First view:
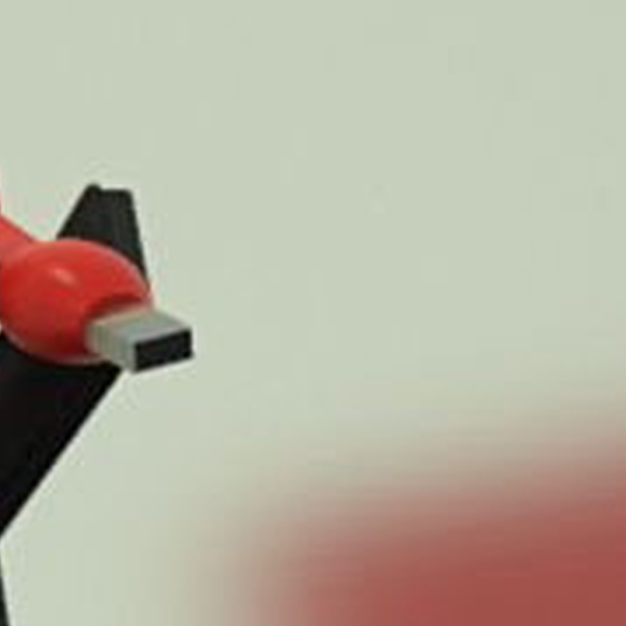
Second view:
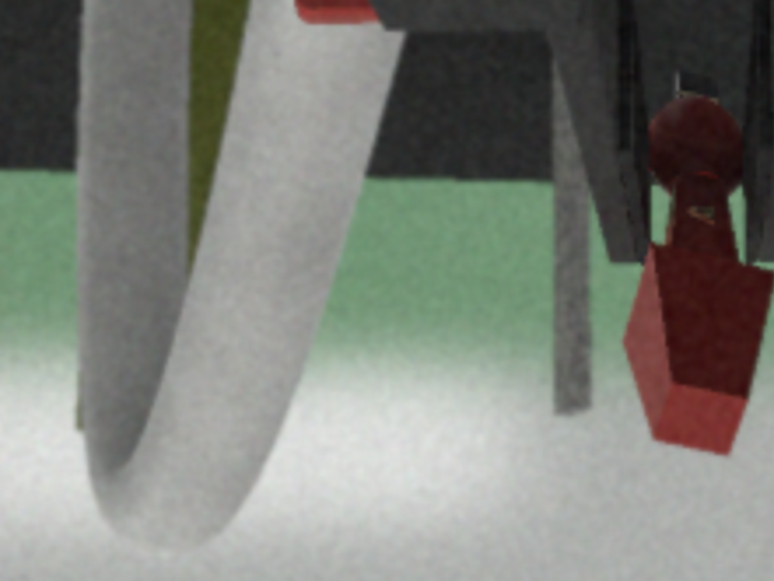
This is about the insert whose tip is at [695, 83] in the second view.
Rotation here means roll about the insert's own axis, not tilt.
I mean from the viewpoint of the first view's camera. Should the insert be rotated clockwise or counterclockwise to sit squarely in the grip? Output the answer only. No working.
Clockwise
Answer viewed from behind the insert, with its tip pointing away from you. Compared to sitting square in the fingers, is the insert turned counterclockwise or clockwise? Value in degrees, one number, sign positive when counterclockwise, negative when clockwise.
-16.0
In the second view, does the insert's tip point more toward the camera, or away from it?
Away
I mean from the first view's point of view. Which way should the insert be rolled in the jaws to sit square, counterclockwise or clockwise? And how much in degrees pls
16.0° clockwise
